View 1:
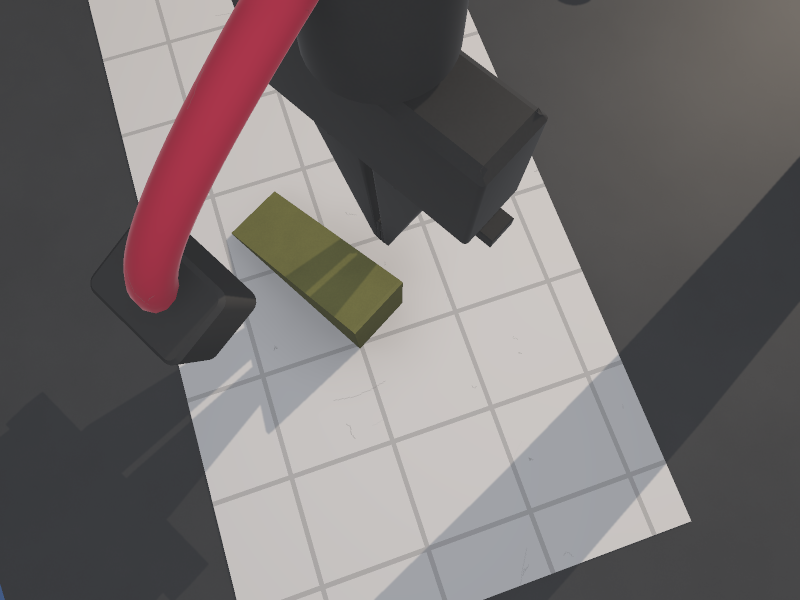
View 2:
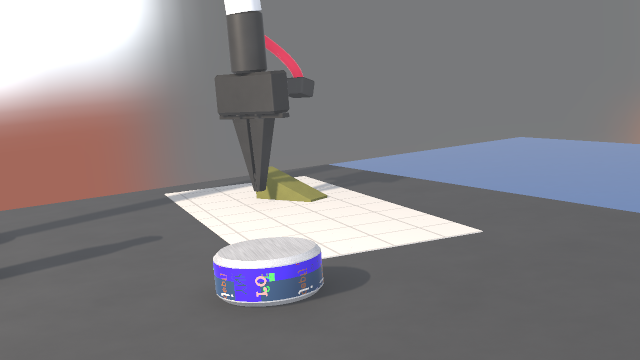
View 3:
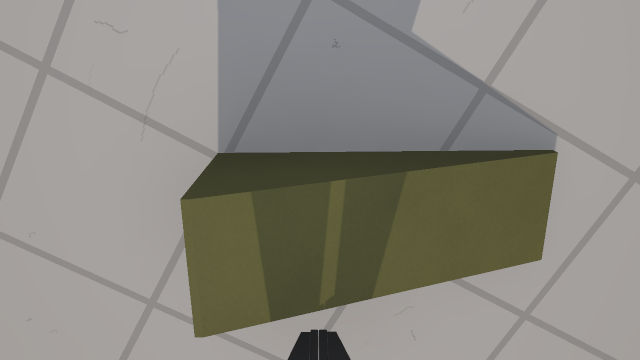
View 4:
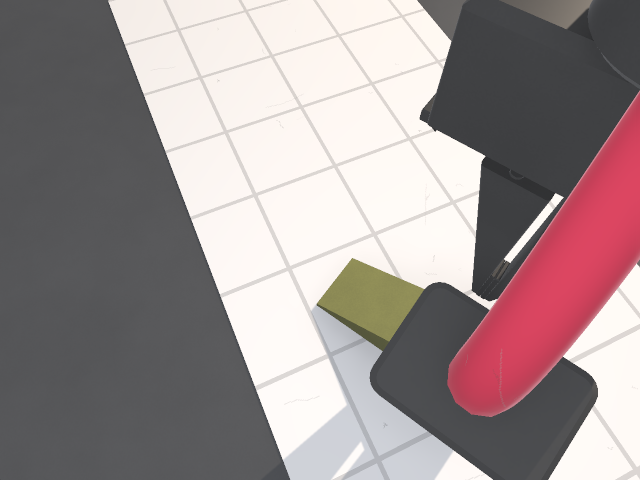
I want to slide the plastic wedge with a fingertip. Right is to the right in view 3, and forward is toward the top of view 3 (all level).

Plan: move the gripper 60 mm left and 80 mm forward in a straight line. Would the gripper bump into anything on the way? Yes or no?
Yes
